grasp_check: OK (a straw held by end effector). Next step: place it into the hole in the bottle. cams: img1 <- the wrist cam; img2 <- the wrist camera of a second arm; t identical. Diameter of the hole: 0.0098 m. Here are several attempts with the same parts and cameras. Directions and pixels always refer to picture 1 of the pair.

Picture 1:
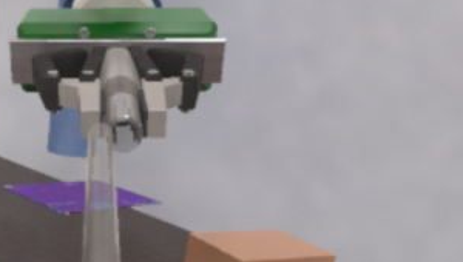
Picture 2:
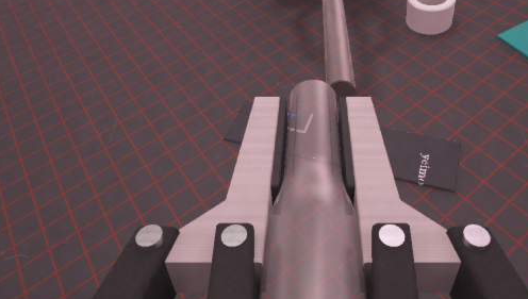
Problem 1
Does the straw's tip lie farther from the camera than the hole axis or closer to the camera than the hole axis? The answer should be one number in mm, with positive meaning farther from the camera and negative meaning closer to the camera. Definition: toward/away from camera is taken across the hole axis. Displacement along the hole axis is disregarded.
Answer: -1.1
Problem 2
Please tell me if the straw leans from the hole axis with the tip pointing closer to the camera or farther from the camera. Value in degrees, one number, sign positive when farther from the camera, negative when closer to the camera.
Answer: 0

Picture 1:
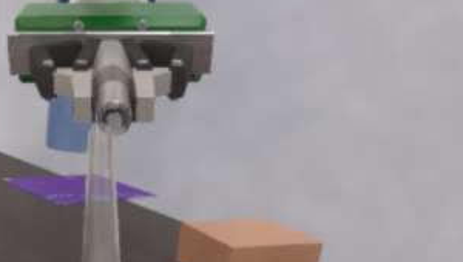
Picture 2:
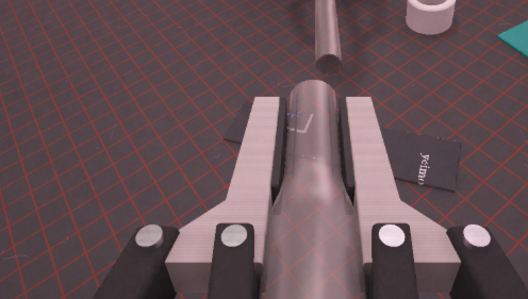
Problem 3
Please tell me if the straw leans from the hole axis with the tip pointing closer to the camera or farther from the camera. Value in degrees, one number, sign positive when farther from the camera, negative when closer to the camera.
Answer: 0

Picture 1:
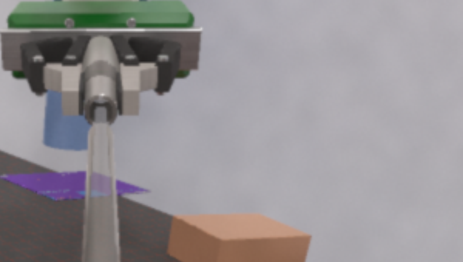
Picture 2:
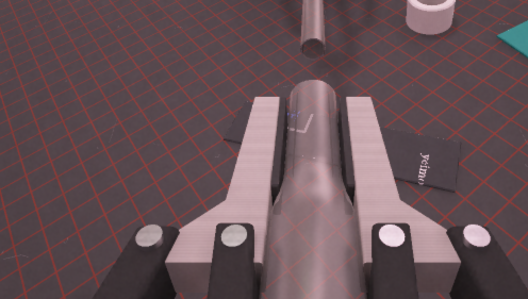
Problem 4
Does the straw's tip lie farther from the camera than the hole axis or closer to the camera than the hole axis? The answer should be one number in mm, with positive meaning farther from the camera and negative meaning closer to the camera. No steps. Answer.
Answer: 0.0
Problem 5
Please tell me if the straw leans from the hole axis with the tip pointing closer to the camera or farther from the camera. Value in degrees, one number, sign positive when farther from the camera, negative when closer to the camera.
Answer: 0

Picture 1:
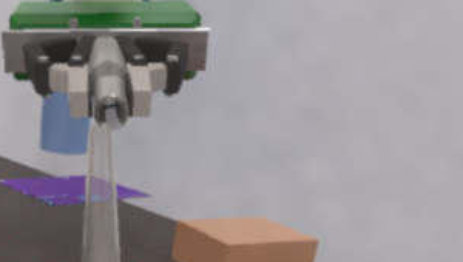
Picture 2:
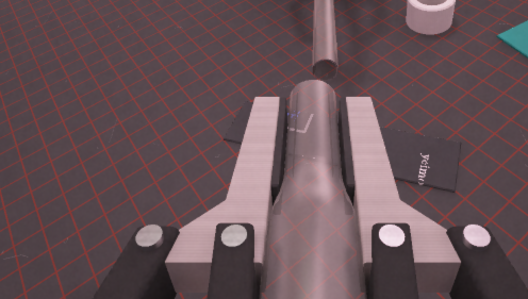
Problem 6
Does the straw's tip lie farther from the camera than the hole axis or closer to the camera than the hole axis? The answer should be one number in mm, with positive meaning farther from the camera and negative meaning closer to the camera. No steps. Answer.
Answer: 2.1
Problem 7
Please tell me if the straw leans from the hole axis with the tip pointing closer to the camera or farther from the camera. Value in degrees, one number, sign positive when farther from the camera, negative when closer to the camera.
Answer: 0

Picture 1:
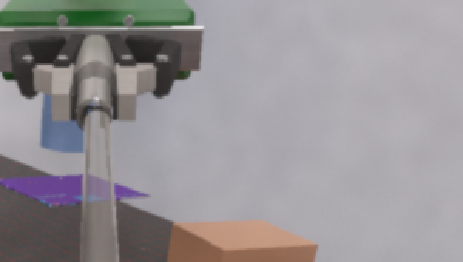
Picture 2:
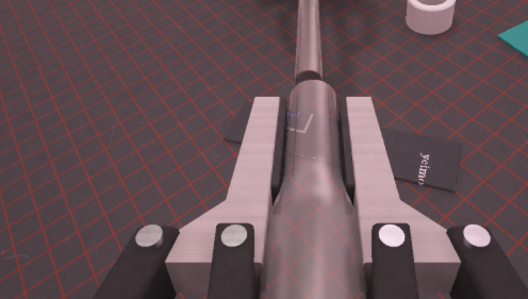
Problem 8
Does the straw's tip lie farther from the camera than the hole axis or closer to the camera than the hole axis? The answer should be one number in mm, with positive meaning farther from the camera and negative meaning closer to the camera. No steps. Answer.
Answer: -0.4
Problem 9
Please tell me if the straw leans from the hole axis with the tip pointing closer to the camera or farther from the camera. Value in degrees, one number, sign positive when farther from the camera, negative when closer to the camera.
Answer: -2
